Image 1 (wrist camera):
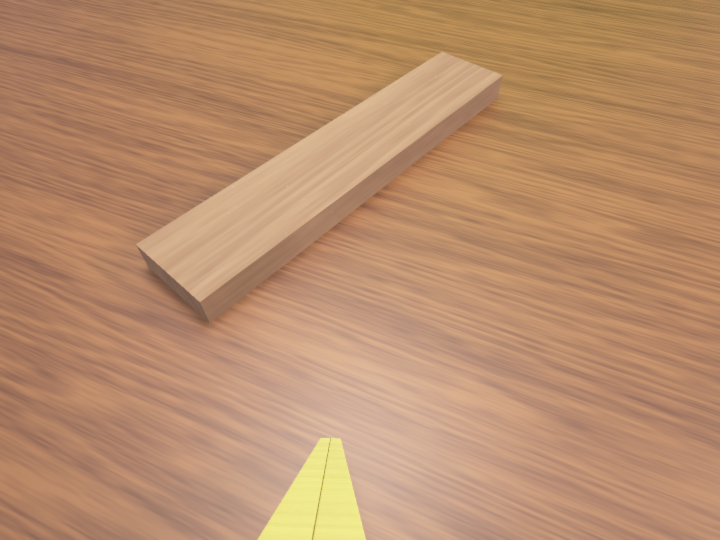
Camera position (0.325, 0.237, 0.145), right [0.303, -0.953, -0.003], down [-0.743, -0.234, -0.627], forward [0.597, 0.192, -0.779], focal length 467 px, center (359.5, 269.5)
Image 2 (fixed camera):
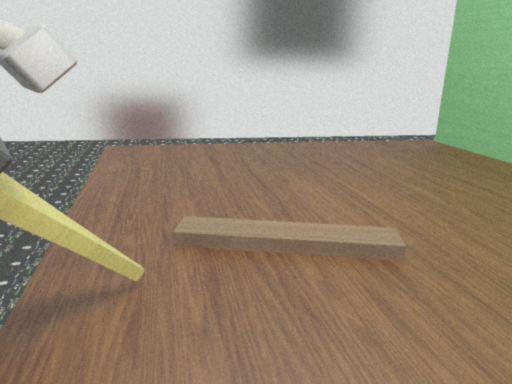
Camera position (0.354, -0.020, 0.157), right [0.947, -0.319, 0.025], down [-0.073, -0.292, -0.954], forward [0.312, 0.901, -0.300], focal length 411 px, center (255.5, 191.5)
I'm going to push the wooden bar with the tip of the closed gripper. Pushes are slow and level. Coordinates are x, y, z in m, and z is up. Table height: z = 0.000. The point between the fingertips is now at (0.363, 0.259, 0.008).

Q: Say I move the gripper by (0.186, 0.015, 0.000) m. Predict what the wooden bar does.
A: It slides, and turns counterclockwise by about 10° (seen from above).

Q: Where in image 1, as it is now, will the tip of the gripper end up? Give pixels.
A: (423, 101)
